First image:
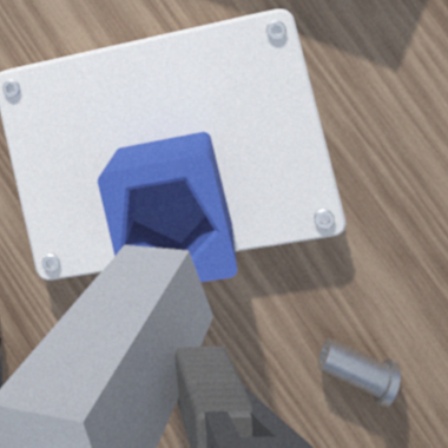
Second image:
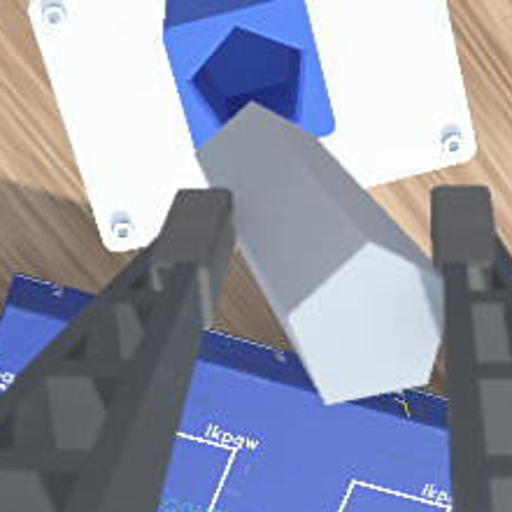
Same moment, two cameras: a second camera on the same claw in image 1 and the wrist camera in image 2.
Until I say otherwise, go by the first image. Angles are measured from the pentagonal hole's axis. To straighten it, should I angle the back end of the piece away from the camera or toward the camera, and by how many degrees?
Toward the camera, 4.7 degrees
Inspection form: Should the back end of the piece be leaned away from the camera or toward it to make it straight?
The back end should be leaned 4.7° toward the camera.
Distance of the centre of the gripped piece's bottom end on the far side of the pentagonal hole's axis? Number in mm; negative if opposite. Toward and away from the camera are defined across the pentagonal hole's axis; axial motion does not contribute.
+0.5
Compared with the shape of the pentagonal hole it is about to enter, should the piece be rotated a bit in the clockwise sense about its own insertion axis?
No
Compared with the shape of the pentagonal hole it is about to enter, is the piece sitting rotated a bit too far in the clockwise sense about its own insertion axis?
Yes
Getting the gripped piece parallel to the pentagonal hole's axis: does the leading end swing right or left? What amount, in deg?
9.6° left
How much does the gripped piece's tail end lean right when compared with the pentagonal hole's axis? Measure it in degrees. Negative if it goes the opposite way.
-9.6
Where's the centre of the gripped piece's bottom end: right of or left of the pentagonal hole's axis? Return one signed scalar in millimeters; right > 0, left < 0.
+1.4
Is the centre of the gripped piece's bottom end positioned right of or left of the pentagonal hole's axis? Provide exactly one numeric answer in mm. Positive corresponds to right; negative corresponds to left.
+1.4
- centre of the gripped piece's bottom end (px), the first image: (158, 292)
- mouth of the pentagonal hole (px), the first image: (165, 224)
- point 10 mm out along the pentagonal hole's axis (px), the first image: (163, 236)
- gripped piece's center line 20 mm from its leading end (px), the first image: (128, 340)
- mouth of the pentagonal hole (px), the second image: (250, 83)
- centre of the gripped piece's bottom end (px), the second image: (256, 163)
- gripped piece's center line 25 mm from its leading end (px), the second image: (297, 221)
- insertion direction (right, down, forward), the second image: [-0.09, -0.28, 0.95]
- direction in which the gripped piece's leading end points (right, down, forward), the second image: [-0.27, -0.23, 0.94]
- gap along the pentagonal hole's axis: 43.2 mm
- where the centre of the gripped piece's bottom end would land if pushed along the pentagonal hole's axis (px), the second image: (244, 79)
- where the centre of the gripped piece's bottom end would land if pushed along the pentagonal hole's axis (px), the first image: (170, 227)
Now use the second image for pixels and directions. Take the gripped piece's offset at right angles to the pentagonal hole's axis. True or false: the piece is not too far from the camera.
True
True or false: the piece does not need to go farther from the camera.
False
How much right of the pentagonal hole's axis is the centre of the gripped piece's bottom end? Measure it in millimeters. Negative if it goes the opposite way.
-1.2
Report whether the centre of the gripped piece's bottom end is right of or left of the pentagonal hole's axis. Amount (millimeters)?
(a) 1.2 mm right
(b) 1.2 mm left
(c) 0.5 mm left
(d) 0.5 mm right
b
